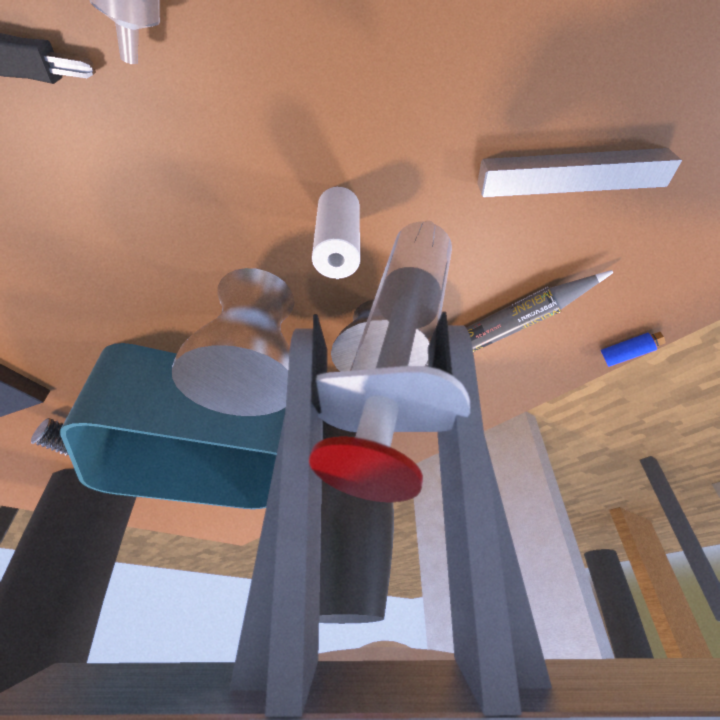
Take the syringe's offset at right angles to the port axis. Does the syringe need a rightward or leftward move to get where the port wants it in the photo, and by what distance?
Leftward, 31 mm

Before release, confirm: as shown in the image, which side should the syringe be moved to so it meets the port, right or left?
Left

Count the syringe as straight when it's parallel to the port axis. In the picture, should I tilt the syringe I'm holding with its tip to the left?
Yes

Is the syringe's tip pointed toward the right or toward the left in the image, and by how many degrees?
Toward the right, 14°

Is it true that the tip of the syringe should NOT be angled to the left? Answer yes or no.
no

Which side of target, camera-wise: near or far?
Near.

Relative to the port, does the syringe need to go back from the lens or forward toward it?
Back from the lens, 16 mm.

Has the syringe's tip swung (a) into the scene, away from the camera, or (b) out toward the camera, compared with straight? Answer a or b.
a

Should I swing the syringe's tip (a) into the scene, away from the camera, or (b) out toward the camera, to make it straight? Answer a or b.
b

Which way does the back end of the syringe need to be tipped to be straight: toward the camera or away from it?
The back end needs to be tipped away from the camera.
